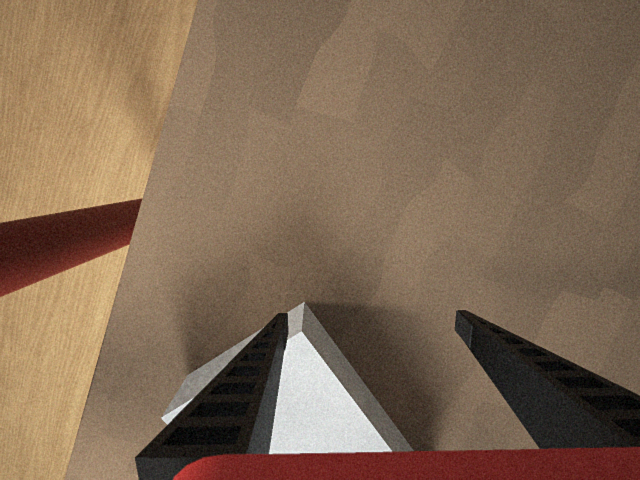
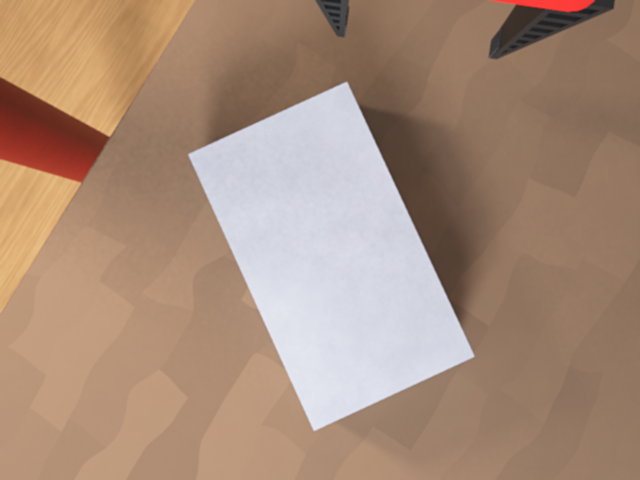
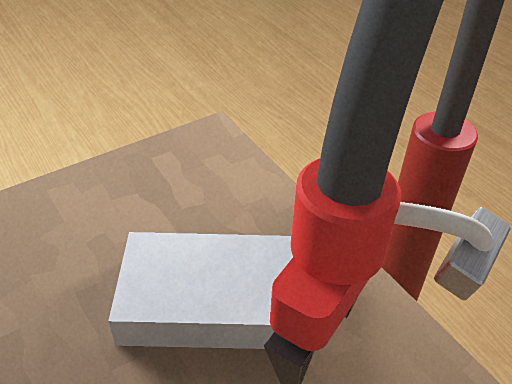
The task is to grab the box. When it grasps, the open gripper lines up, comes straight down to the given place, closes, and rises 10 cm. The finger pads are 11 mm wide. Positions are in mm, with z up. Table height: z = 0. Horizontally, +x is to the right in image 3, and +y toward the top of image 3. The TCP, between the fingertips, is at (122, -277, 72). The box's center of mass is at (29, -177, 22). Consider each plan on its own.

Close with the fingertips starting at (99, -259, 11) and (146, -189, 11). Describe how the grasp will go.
It slips out as the fingers close.

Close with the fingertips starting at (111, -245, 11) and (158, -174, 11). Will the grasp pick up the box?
No.

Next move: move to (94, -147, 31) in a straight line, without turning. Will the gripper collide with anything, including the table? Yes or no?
Yes
